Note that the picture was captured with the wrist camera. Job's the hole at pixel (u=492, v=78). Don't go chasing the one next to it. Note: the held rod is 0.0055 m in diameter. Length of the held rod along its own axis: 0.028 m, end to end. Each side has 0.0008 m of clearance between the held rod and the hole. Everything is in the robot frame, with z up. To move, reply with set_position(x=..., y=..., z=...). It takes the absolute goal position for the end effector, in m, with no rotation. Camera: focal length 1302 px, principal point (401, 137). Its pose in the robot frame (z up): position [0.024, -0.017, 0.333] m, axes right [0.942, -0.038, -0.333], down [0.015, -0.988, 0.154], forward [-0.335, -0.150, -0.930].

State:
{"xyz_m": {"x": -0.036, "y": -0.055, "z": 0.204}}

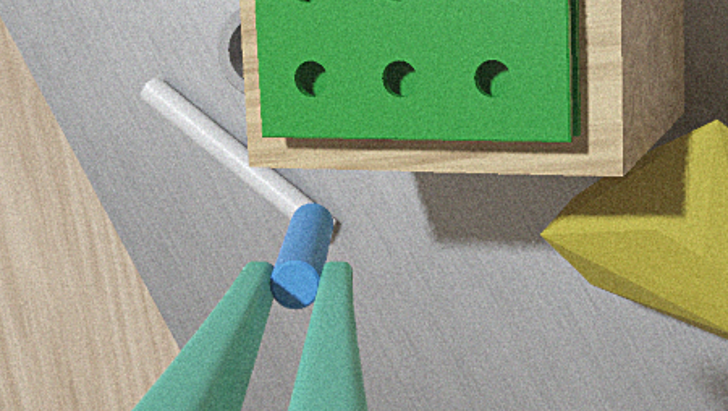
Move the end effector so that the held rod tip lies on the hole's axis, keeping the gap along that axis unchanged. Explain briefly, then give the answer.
Now at {"x": -0.036, "y": -0.055, "z": 0.204}
Move by {"x": 0.001, "y": 0.009, "z": 0.000}
x: -0.036 + 0.001 = -0.035
y: -0.055 + 0.009 = -0.046
z: 0.204 + 0.000 = 0.204
=> set_position(x=-0.035, y=-0.046, z=0.204)
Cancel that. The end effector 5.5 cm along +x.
set_position(x=0.019, y=-0.055, z=0.204)
